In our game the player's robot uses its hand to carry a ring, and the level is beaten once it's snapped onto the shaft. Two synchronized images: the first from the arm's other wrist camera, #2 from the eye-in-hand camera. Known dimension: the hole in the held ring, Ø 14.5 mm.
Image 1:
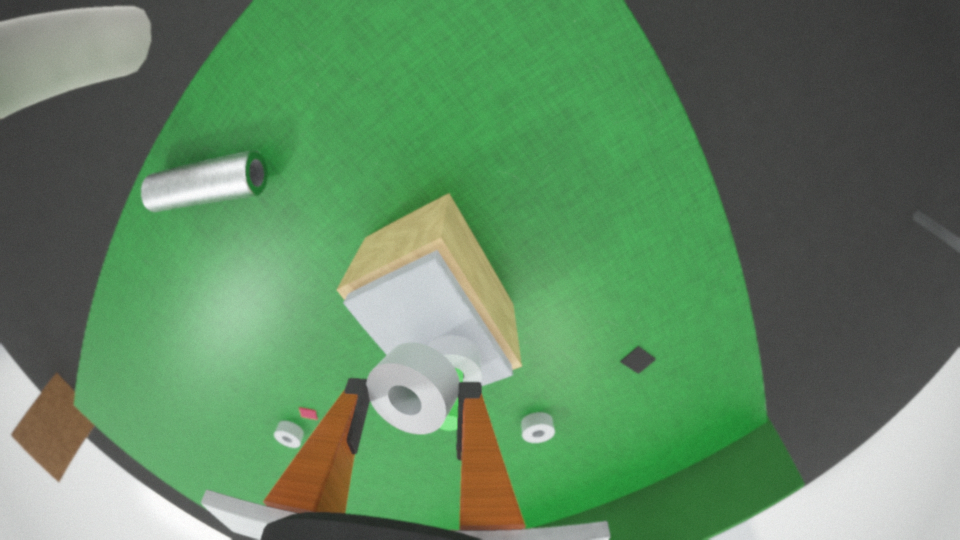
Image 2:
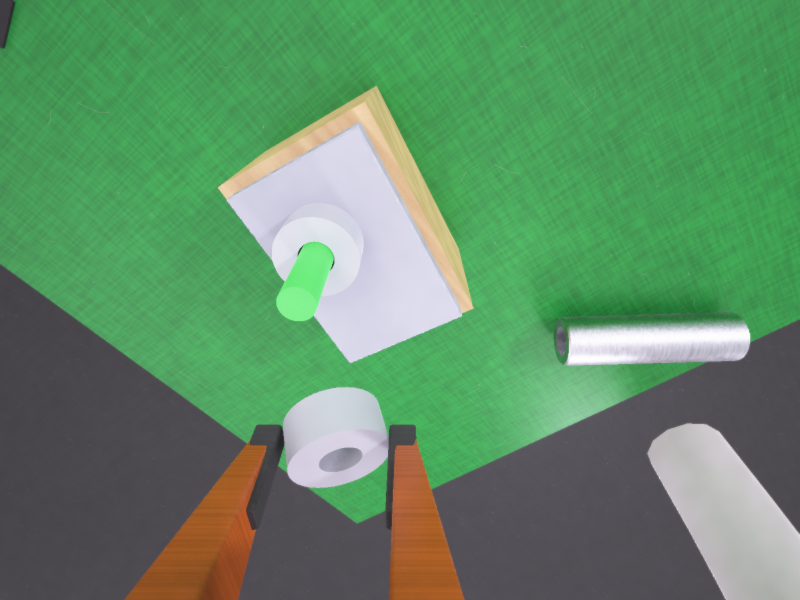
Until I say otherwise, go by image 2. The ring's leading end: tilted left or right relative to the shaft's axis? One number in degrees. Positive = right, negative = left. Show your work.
Leading end at [332, 417]
10 mm back along its center line: [337, 442]
If it were straight, that would be at [327, 440]
The difference has a component of 10.1 px right
At about 2.97 px/mm, that's 10.1 / 2.97 = 3.4 mm
Its tail end leans asin(3.4 / 10) = 20° that way, so its leading end points left
So: -20
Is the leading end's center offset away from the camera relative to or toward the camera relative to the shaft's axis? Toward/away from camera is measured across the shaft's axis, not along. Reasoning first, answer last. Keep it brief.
Image 2: leading end at [332, 417], shaft at [296, 304]
Image 1: leading end at [421, 377], shaft at [448, 423]
Let g be the gap along the axis, d the offset away from image 2's camera, and s the offset to the right in image 2
s ≈ 21.8 mm
In image 2 it looks 32.5 mm out along the axis: 0.57 g + 0.81 d - 0.11 s = 32.5
In image 1 it looks -18.2 mm out along the axis: 0.81 g - 0.57 d - 0.14 s = -18.2
Solving: g = 7.8 mm, d = 37.6 mm
So: away
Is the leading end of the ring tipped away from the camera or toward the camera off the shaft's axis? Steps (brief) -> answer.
Leading end at [332, 417]
10 mm back along its center line: [337, 442]
If it were straight, that would be at [327, 440]
The difference has a component of 1.7 px away from the camera
At about 2.05 px/mm, that's 1.7 / 2.05 = 0.8 mm
Its tail end leans asin(0.8 / 10) = 5° that way, so its leading end points toward the camera
So: toward
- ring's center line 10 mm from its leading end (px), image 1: [411, 391]
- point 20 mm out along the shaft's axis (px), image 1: [446, 456]
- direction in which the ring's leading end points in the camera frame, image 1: [0.30, -0.32, 0.90]
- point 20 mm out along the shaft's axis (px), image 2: [280, 342]
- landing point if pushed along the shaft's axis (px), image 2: [335, 401]
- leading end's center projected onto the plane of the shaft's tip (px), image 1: [423, 364]
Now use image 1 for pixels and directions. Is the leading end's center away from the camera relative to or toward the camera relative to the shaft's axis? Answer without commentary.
toward
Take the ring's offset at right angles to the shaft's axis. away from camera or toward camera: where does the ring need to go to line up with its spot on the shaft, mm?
away from camera, 41.0 mm
